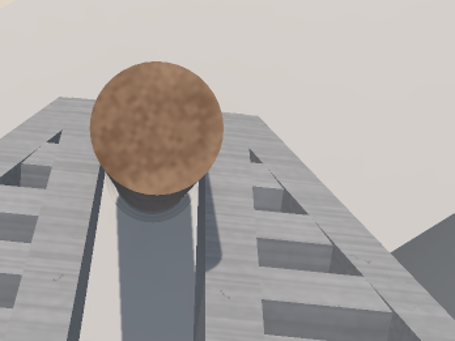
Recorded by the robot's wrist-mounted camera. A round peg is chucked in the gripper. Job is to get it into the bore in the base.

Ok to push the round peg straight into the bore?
Yes. It's lined up and straight, so push it straight in.

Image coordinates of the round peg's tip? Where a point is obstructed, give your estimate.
(152, 173)

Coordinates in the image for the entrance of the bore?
(152, 175)

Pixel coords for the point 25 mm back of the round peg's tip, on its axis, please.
(153, 157)

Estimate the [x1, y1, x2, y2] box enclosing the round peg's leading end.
[114, 135, 190, 211]

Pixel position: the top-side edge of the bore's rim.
(152, 136)

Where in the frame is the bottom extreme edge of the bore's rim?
(152, 214)

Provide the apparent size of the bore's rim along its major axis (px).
77

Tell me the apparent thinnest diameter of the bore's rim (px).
76

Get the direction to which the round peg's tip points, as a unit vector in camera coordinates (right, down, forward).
[0.01, 0.18, 0.98]

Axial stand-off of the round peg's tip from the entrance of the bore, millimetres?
Unclear from nearly end-on: about 0 to 11 mm. A look from the side would help.

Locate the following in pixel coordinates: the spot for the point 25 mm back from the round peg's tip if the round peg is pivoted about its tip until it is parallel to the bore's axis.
(153, 157)

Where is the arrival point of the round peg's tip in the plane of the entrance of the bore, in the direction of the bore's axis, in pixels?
(152, 174)
